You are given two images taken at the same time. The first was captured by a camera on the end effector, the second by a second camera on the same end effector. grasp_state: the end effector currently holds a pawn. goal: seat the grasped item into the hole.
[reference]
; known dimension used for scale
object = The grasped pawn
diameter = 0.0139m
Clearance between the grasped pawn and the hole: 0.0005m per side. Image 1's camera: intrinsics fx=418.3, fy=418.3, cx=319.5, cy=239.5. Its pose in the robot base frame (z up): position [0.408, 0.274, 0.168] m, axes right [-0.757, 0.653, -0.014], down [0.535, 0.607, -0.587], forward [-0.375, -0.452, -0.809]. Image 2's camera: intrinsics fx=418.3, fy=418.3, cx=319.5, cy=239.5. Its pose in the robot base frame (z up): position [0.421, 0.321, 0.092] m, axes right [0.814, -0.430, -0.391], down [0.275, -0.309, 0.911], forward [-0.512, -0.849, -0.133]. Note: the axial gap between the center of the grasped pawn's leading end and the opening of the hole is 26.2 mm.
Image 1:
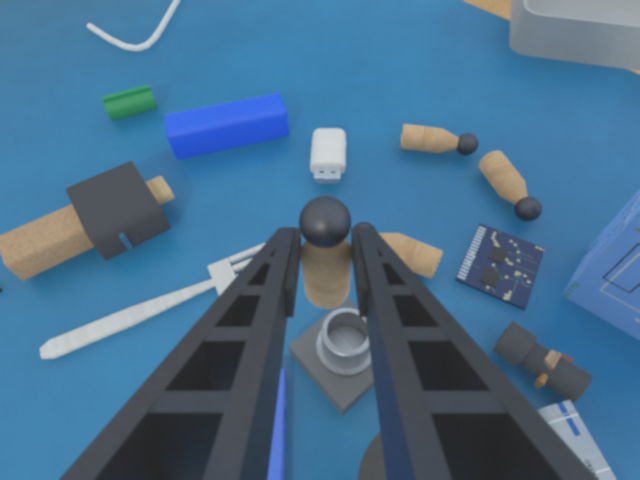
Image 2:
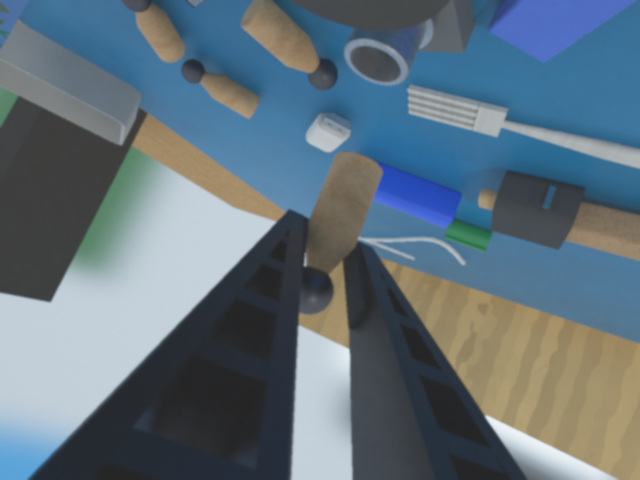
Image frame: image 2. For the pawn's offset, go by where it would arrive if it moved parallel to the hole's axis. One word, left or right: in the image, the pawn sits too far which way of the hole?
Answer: right

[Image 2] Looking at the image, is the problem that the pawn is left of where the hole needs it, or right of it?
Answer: It's right of it.

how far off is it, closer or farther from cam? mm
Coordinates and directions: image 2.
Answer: farther, 3 mm

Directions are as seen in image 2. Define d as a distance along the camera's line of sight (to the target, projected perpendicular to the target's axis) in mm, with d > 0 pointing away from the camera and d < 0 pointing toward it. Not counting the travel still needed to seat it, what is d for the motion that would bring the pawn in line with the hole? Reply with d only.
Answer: -3
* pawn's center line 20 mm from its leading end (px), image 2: [333, 230]
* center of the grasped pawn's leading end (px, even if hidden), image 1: [327, 288]

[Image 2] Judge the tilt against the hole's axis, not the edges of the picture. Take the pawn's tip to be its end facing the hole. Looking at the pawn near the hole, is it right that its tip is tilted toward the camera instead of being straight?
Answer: No

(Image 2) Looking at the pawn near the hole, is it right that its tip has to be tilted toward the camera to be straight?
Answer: Yes
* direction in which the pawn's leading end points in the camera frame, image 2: [0.36, -0.91, 0.20]
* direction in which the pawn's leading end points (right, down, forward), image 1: [0.03, 0.53, 0.85]
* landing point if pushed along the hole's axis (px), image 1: [327, 324]
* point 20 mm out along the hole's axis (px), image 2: [346, 129]
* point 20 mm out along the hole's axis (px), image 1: [349, 304]
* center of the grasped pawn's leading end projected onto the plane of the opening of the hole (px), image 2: [394, 81]
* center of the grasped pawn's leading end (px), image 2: [359, 163]
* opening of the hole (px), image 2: [374, 64]
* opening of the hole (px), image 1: [347, 330]

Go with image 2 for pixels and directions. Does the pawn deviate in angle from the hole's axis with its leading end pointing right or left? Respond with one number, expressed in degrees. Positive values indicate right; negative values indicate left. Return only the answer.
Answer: -1
